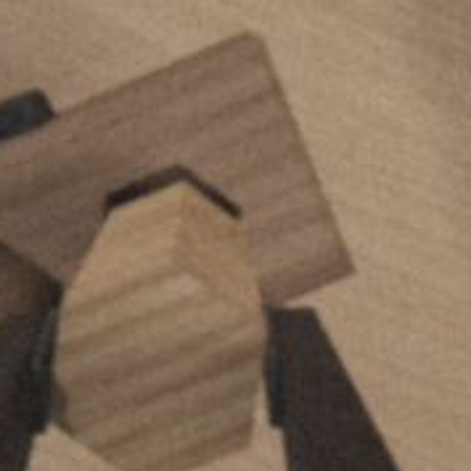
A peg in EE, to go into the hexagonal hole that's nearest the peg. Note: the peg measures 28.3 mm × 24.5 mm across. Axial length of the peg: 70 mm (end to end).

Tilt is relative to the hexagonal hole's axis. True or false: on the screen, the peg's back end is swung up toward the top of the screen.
True
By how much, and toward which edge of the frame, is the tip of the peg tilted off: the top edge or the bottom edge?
3° toward the bottom edge
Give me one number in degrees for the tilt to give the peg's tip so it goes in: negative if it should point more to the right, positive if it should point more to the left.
+4°
